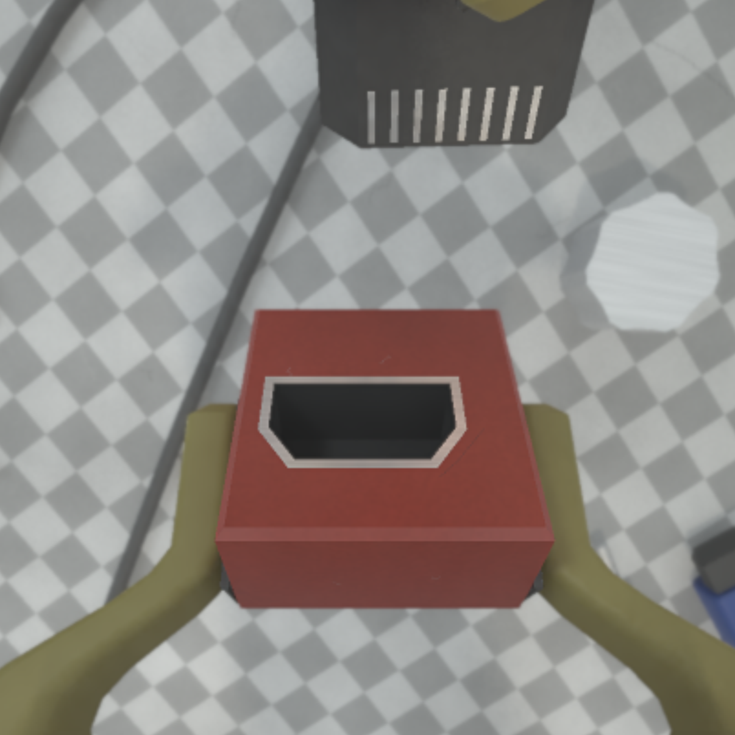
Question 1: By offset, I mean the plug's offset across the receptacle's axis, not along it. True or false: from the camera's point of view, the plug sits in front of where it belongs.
False
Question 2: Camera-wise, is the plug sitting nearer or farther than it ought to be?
farther
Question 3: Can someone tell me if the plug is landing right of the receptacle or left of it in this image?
It's landing right of it.
